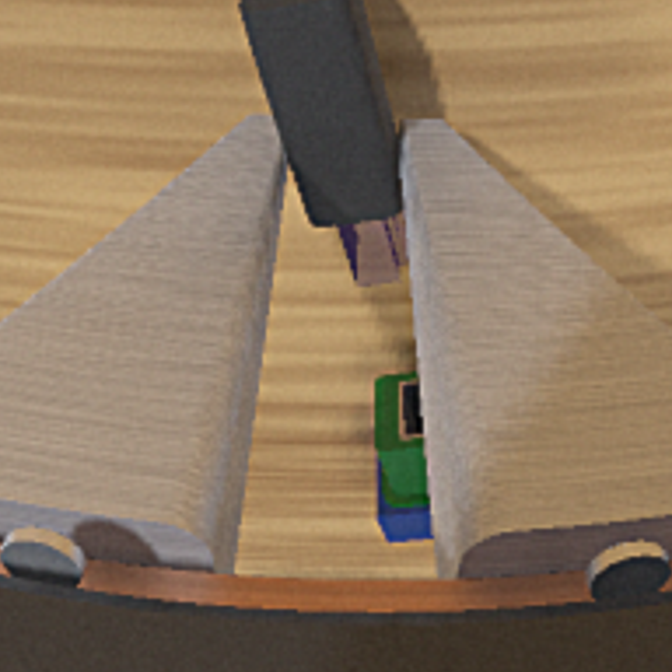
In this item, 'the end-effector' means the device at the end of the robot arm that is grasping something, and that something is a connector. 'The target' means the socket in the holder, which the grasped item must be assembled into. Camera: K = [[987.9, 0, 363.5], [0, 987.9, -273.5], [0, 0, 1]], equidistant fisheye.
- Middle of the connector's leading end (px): (379, 259)
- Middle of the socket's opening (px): (422, 407)
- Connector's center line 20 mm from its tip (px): (350, 165)
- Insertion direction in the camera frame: [0.21, 0.95, 0.25]
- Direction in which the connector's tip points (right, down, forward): [0.21, 0.95, 0.25]
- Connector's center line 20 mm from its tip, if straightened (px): (350, 165)
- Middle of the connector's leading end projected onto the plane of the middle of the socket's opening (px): (421, 393)
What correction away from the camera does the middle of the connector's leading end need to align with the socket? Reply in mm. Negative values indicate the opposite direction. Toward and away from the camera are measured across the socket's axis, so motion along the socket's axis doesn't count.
-3.2
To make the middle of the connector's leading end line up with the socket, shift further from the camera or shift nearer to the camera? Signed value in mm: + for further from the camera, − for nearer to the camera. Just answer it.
-3.2
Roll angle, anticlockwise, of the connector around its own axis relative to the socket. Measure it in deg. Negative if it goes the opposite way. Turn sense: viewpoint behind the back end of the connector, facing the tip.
0.0
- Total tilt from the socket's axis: 0.0 deg
